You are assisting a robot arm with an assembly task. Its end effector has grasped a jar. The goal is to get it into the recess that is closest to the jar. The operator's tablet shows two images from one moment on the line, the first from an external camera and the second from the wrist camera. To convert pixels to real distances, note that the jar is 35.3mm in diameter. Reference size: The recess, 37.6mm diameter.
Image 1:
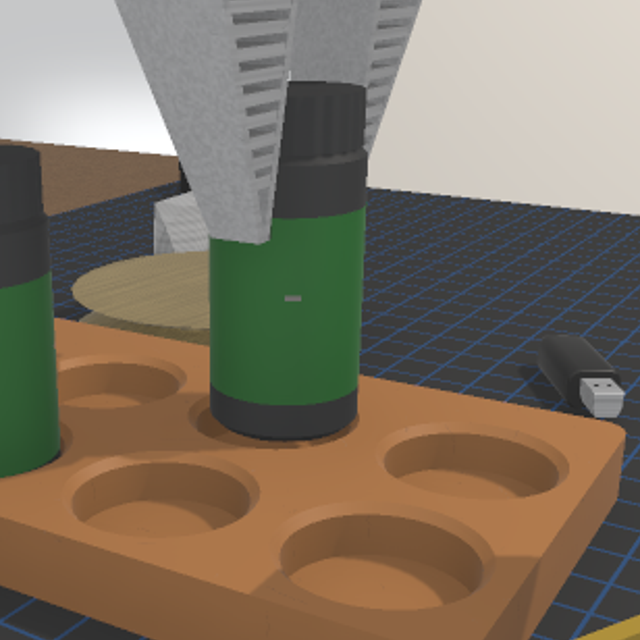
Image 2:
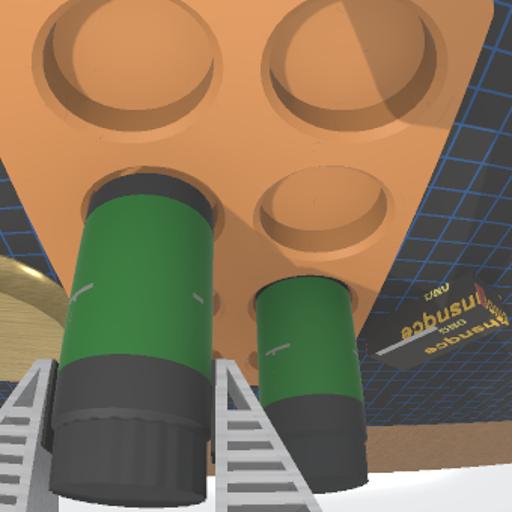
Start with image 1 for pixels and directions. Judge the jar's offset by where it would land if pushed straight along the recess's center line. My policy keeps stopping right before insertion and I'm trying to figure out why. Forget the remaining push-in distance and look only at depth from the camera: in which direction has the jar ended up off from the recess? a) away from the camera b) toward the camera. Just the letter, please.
b
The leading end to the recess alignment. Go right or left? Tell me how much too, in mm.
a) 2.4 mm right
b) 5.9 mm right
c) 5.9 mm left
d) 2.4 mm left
d
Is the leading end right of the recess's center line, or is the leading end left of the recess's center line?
Right
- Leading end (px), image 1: (283, 416)
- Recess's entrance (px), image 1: (272, 414)
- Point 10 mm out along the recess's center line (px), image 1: (273, 376)
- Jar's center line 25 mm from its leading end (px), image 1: (284, 317)
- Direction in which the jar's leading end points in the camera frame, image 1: [0.02, 0.94, 0.34]
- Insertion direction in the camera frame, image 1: [0.02, 0.94, 0.34]
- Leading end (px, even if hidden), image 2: (150, 213)
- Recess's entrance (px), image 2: (152, 219)
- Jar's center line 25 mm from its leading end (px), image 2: (143, 286)
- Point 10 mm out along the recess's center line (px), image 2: (149, 246)
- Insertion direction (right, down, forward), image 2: [0.00, -0.90, 0.44]
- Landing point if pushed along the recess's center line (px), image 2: (150, 212)
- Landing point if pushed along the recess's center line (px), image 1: (283, 417)
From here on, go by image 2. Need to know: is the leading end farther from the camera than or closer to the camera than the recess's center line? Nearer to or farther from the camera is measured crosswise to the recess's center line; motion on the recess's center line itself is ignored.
Closer
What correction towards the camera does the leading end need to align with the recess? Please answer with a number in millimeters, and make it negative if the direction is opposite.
-2.6
